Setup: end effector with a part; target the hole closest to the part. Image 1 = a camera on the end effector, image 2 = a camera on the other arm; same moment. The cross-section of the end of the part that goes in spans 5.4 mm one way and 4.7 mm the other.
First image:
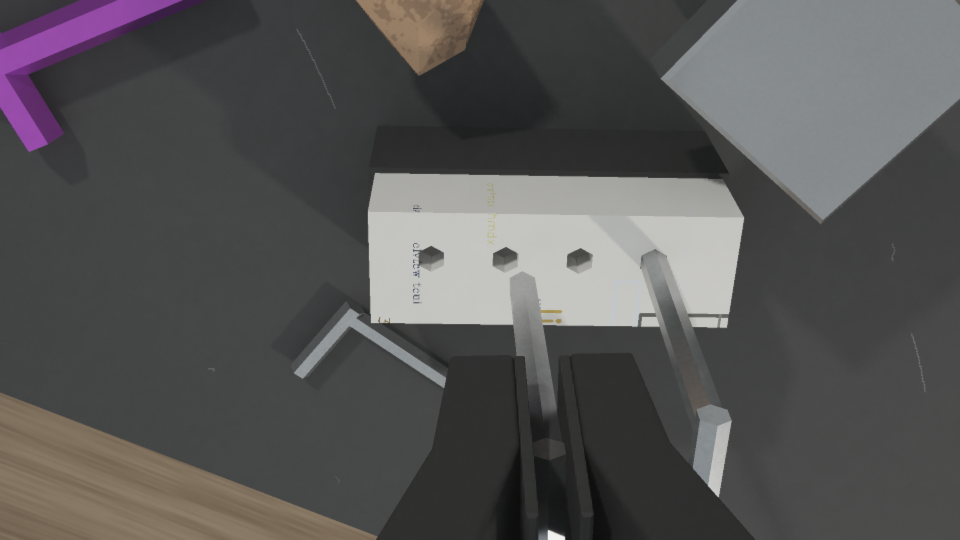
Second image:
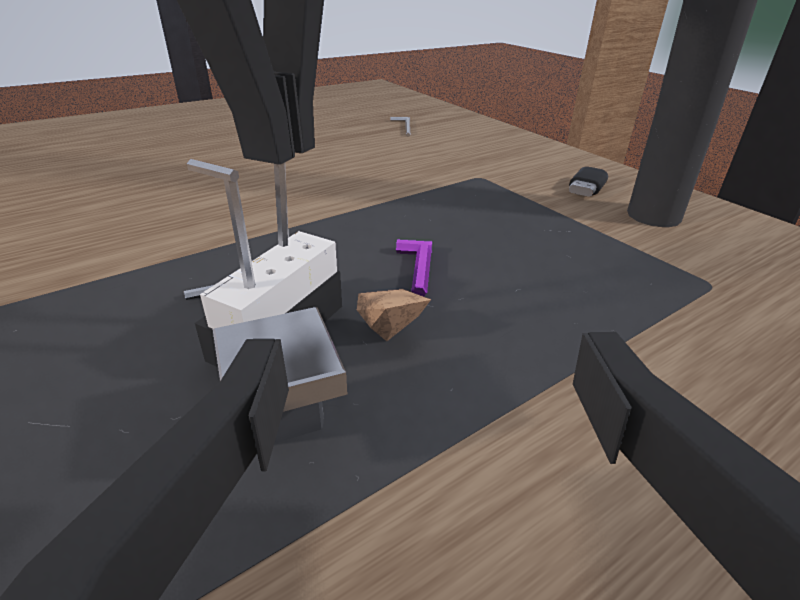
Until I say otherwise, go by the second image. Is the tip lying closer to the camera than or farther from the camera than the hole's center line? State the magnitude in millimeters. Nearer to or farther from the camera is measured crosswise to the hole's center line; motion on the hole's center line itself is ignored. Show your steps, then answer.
The second image: tip at (283, 244), hole at (289, 258)
The first image: tip at (522, 283), hole at (505, 259)
Let g be the gap along the axis, d the offset away from the second image's camera, and s the offset to the right in the second image
s ≈ -1.9 mm
In the second image it looks 7.1 mm out along the axis: 0.87 g + 0.5 d = 7.1
In the first image it looks 2.7 mm across the axis (right is positive): -0.8 d - 0.59 s = 2.7
Solving: g = 9.3 mm, d = -2.0 mm
Answer: closer, 2.0 mm
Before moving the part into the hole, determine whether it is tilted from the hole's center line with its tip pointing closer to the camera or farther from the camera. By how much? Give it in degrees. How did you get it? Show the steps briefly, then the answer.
Tip at (283, 244)
30 mm back along its center line: (280, 188)
If it were straight, that would be at (276, 186)
The difference has a component of 1.5 px closer to the camera
At about 0.85 px/mm, that's 1.5 / 0.85 = 1.8 mm
Its back end leans asin(1.8 / 30) = 3° that way, so its tip points farther from the camera
Answer: farther, 3°
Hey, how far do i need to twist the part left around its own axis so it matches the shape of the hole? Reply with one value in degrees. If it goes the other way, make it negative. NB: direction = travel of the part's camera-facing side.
+2
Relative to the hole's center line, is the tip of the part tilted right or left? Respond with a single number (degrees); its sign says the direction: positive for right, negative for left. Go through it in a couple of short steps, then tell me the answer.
Tip at (283, 244)
30 mm back along its center line: (280, 188)
If it were straight, that would be at (276, 186)
The difference has a component of 4.4 px right
At about 2.25 px/mm, that's 4.4 / 2.25 = 2.0 mm
Its back end leans asin(2.0 / 30) = 4° that way, so its tip points left
Answer: -4
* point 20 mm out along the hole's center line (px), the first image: (509, 312)
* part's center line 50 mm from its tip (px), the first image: (541, 426)
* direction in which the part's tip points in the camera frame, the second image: [-0.10, 0.79, 0.60]
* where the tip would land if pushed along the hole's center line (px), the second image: (285, 261)
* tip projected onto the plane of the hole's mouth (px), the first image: (519, 260)
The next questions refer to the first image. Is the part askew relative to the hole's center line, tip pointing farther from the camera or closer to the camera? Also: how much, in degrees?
farther, 5°
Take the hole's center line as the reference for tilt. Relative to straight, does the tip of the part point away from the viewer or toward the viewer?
away
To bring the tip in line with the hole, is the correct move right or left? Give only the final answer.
left
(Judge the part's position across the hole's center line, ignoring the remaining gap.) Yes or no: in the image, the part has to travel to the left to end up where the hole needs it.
Yes
